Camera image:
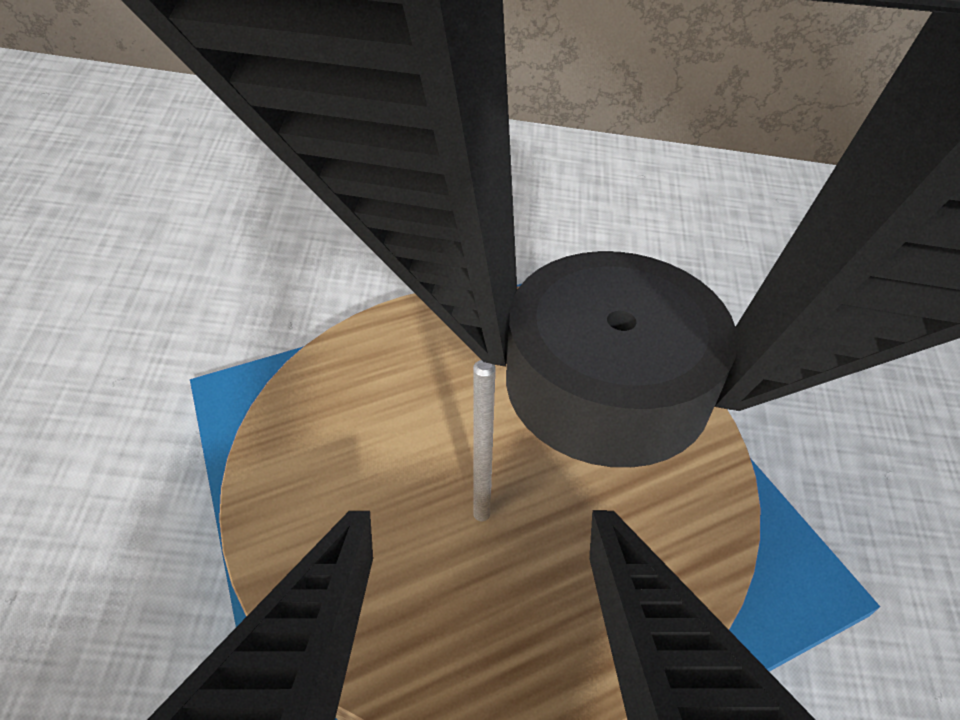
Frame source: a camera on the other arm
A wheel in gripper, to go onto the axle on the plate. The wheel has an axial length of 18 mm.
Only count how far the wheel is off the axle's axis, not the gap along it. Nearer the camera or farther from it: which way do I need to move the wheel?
Farther from it.
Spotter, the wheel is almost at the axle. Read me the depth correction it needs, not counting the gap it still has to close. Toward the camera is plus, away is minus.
-1.4 mm
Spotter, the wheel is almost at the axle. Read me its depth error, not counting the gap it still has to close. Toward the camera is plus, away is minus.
+1.4 mm
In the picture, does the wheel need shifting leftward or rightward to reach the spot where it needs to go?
It needs shifting leftward.
